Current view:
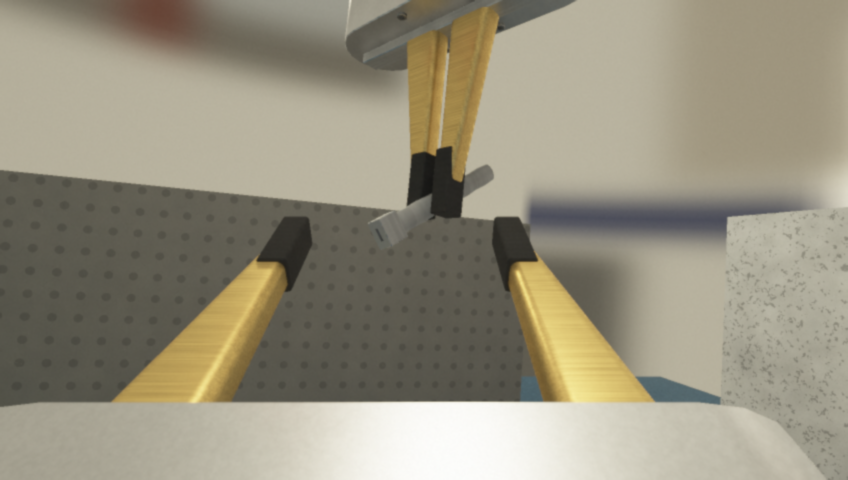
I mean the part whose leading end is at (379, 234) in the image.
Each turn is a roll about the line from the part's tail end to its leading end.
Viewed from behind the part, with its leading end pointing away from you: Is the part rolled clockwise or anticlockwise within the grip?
clockwise

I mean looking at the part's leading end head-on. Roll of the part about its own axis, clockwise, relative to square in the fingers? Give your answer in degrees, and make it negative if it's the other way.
-11
